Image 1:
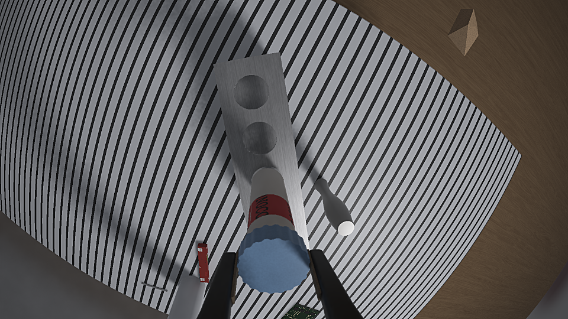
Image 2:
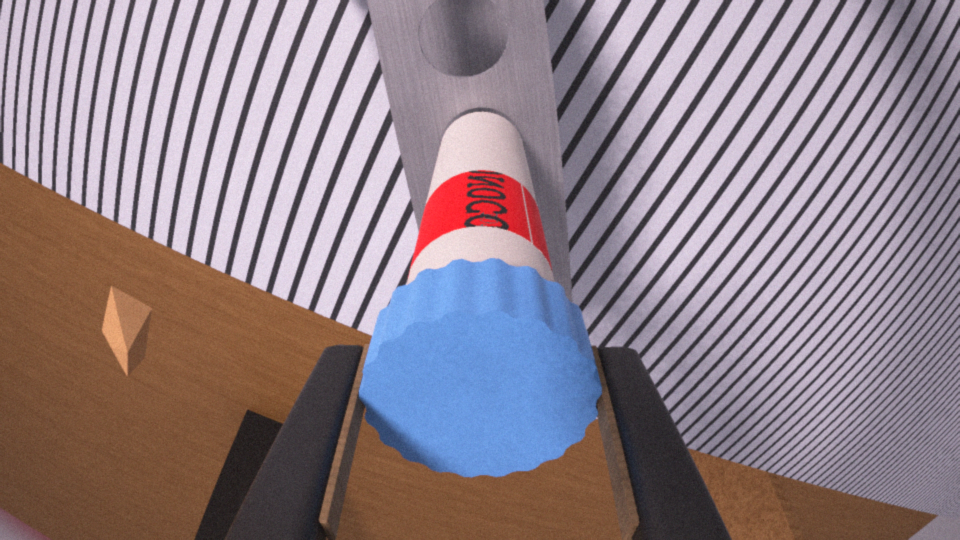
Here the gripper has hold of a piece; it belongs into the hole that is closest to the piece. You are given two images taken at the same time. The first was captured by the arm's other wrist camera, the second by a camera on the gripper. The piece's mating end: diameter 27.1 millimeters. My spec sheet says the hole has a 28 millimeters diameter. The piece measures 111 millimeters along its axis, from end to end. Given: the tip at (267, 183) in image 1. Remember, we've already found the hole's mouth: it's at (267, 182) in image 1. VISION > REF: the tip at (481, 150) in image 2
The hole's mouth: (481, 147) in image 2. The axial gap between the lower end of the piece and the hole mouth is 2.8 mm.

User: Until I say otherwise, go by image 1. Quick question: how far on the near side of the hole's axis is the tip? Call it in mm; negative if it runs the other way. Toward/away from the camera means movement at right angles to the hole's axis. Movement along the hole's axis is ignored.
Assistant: 0.1
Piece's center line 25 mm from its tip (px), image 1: (268, 194)
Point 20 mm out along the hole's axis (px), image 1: (268, 191)
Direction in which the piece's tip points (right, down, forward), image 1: [-0.07, -0.27, 0.96]
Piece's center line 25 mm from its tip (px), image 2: (481, 178)
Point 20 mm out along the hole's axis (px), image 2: (481, 168)
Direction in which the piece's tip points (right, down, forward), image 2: [0.01, -0.54, 0.84]
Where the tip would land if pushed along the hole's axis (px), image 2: (481, 148)
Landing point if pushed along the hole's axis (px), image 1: (267, 181)
